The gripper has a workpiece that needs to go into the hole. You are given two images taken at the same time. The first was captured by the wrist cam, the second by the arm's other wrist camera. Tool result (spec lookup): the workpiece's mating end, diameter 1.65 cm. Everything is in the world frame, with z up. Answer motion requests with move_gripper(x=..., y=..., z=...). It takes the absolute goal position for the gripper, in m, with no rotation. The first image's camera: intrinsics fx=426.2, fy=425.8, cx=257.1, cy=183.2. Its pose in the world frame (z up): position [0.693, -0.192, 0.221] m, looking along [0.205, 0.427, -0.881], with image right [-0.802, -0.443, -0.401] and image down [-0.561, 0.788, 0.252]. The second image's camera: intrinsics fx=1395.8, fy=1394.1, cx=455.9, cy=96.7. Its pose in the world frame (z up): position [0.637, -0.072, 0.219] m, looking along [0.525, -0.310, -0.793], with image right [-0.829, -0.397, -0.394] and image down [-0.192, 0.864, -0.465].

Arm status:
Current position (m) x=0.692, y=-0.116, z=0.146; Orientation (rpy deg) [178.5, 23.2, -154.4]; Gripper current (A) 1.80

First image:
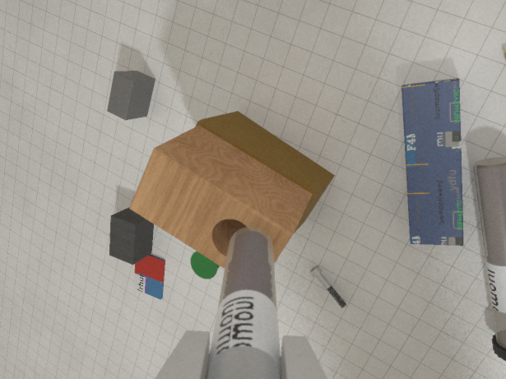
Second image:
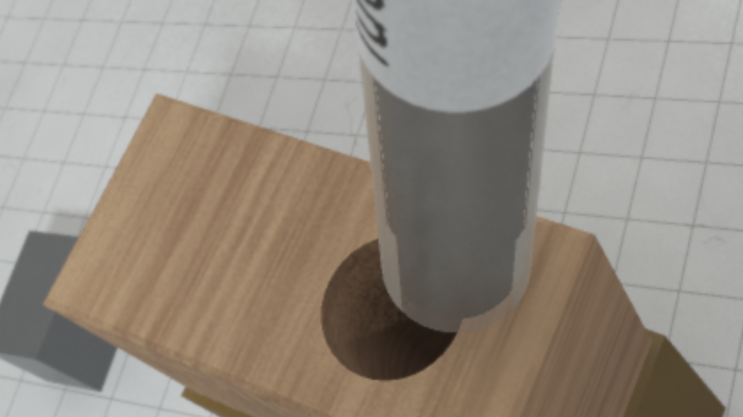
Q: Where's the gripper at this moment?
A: x=0.692, y=-0.116, z=0.146
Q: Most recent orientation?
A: [178.5, 23.2, -154.4]
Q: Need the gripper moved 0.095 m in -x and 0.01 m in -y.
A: move_gripper(x=0.597, y=-0.126, z=0.146)
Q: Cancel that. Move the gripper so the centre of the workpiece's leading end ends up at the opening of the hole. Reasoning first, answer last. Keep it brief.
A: Now at x=0.692, y=-0.116, z=0.146
Move by x=0.009, y=0.006, z=-0.005
x: 0.692 + 0.009 = 0.701
y: -0.116 + 0.006 = -0.110
z: 0.146 - 0.005 = 0.141
Answer: move_gripper(x=0.701, y=-0.110, z=0.141)
